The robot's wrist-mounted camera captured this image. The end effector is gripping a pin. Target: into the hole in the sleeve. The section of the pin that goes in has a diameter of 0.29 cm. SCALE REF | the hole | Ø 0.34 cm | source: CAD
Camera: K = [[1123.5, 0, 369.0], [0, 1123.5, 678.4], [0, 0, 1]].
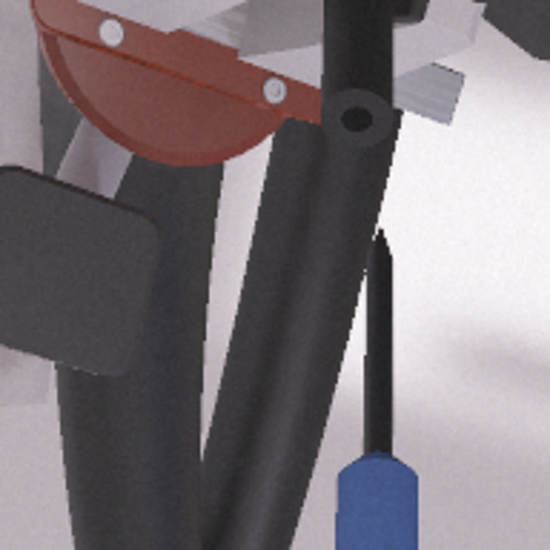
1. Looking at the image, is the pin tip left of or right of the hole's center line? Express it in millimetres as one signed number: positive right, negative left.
+2.7

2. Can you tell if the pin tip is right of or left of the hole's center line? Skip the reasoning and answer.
right

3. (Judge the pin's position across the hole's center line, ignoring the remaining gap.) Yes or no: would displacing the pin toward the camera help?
Yes

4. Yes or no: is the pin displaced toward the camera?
No
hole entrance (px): [356, 119]
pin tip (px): [380, 228]
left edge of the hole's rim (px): [341, 119]
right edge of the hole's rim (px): [372, 119]
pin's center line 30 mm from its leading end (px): [377, 479]
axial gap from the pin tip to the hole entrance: 11.5 mm
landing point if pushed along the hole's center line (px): [381, 141]
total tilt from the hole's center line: 0°
